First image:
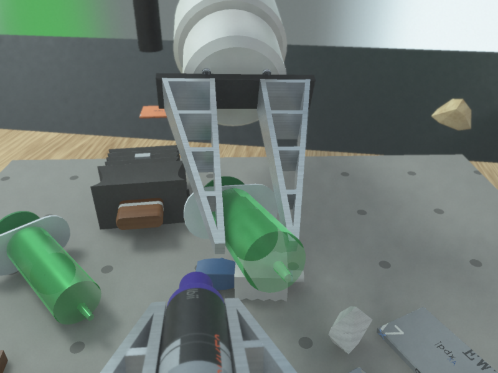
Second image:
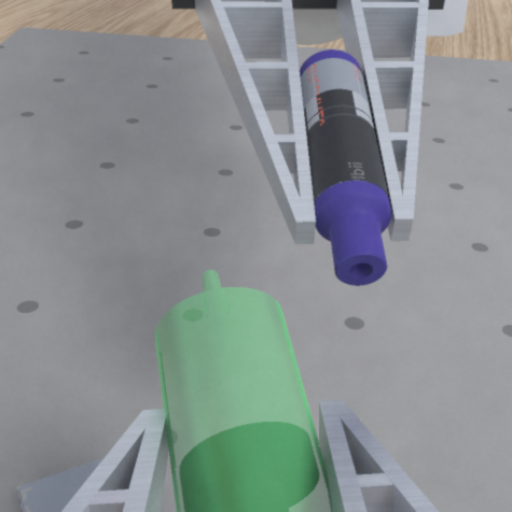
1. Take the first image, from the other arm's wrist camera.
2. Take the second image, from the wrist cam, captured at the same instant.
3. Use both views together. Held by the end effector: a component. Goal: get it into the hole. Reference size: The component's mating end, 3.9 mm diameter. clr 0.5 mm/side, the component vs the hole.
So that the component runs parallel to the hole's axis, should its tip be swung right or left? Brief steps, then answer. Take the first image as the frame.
Tip at (288, 278)
50 mm back along its center line: (246, 228)
If it were straight, that would be at (265, 228)
The difference has a component of 18.5 px left
At about 2.26 px/mm, that's 18.5 / 2.26 = 8.2 mm
Its back end leans asin(8.2 / 50) = 9° that way, so its tip points right
Answer: Left
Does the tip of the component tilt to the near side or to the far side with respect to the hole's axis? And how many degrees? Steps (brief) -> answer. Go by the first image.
Tip at (288, 278)
50 mm back along its center line: (246, 228)
If it were straight, that would be at (265, 228)
The difference has a component of 5.0 px to the near side
At about 2.13 px/mm, that's 5.0 / 2.13 = 2.3 mm
Its back end leans asin(2.3 / 50) = 3° that way, so its tip points to the far side
Answer: Far side, 3°
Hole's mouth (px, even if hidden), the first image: (196, 286)
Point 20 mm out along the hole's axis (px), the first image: (196, 261)
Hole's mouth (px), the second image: (361, 270)
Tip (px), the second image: (209, 275)
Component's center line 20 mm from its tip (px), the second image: (226, 360)
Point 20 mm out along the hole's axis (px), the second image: (374, 355)
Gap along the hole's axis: 0.7 mm
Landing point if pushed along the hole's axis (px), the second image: (209, 272)
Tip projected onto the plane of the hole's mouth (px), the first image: (289, 279)
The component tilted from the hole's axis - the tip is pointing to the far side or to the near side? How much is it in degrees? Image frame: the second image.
0°
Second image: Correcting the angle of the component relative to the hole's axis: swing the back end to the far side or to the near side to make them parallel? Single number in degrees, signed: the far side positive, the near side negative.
0
